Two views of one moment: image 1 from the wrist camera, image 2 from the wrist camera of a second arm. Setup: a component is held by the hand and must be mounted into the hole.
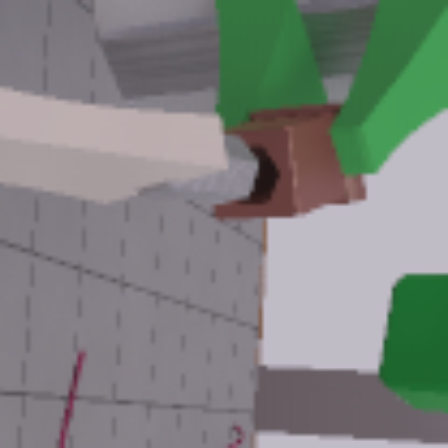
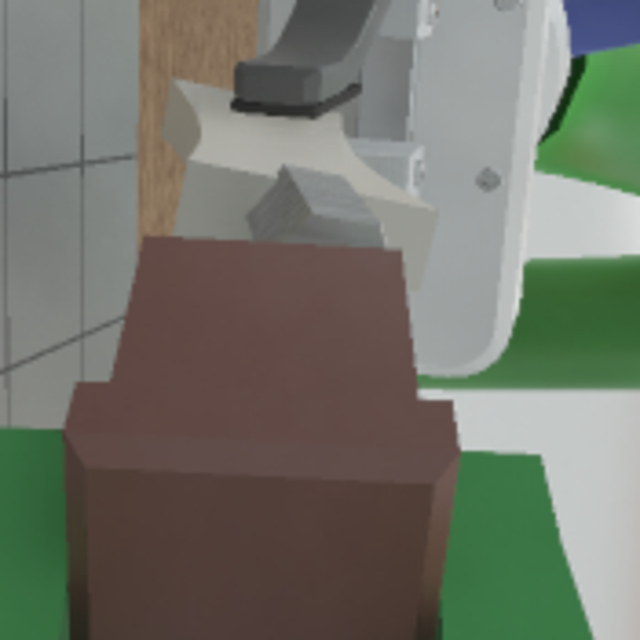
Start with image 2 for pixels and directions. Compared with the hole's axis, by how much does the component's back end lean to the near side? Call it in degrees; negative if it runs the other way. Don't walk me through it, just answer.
-13

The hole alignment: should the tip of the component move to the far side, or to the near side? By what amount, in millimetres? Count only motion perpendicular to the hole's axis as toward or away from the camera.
Near side, 3.2 mm

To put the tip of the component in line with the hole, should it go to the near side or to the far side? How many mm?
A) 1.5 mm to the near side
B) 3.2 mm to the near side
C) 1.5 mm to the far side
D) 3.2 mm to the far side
B

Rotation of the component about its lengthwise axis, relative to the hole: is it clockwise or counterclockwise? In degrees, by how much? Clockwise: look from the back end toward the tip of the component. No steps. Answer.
Counterclockwise, 10°

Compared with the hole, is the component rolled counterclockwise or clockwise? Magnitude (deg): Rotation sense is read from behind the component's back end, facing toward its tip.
Counterclockwise, 10°

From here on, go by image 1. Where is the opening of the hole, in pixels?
(250, 175)

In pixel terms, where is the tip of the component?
(231, 170)

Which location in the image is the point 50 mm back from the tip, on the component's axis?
(30, 142)

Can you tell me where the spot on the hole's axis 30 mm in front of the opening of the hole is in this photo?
(166, 204)

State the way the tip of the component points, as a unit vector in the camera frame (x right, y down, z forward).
[0.63, 0.02, 0.78]

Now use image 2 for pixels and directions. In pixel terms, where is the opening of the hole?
(267, 340)

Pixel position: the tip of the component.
(332, 277)

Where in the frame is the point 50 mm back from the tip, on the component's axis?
(276, 173)

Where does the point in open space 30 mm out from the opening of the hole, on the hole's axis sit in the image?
(276, 172)

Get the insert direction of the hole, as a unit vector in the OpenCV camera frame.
[0.00, 0.52, -0.85]

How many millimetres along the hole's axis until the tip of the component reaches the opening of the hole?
16.0 mm

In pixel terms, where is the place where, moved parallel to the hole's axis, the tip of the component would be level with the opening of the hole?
(335, 378)

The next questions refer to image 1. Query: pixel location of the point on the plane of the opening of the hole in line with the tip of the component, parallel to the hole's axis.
(273, 156)

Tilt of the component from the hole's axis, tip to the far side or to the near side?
Near side

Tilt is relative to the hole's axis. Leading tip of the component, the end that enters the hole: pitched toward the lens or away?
Toward the lens
